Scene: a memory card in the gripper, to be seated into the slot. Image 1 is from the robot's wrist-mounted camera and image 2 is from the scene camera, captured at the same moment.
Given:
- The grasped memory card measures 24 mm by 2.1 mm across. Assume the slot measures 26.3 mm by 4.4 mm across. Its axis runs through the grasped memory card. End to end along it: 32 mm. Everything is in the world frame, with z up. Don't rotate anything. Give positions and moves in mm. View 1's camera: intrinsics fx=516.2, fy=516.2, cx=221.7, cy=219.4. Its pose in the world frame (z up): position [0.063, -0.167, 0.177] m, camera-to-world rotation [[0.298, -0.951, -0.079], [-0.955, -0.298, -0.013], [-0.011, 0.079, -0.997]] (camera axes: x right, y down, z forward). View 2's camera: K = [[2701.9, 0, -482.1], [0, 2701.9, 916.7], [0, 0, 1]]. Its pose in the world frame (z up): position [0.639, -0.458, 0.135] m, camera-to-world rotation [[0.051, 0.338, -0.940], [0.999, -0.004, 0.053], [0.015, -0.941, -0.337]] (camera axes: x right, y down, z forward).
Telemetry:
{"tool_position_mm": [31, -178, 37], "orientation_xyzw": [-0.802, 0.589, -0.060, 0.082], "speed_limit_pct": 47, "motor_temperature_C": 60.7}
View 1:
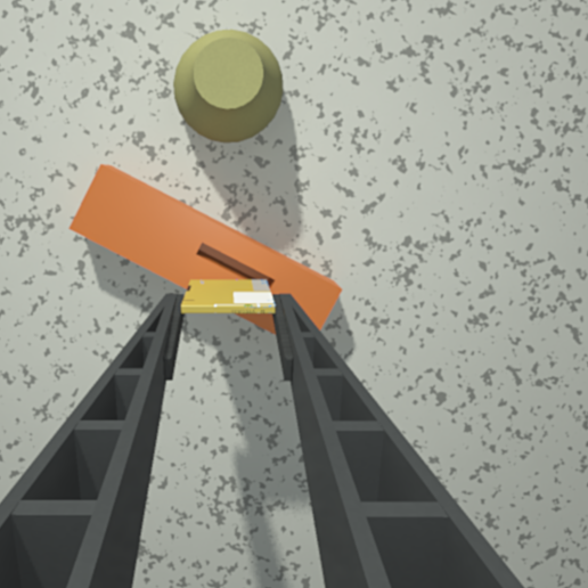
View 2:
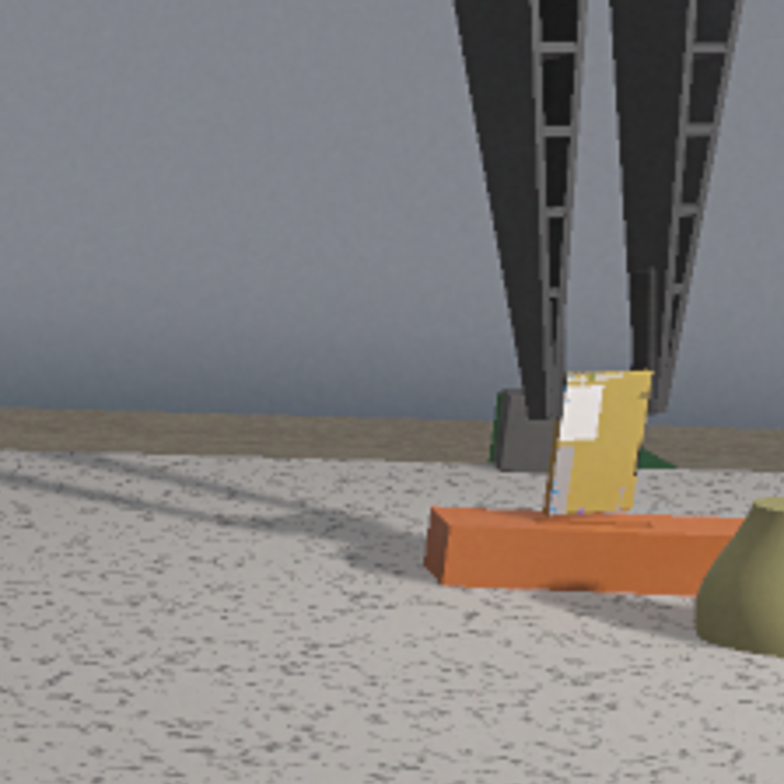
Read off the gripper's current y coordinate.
-178
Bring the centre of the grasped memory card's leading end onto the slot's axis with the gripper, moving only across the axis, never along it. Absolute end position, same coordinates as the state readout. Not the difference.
[36, -179, 37]
